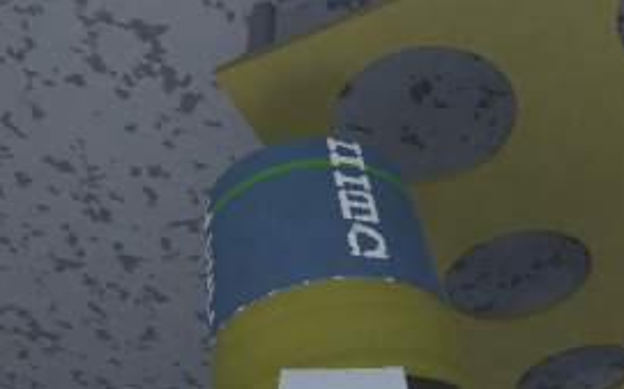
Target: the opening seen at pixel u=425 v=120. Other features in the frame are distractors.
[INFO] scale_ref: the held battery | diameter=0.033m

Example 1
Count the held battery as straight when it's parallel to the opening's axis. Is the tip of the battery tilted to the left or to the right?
The tip is tilted to the left.

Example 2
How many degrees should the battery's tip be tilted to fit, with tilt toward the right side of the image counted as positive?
7.6°

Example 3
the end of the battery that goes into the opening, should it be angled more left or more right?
right

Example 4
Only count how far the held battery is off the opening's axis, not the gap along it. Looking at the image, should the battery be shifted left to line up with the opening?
No

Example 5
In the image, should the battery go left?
No

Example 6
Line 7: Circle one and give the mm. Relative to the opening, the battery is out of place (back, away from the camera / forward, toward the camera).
Forward, toward the camera, 1.7 mm

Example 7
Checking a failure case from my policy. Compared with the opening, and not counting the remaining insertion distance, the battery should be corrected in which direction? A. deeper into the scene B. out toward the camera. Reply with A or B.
A
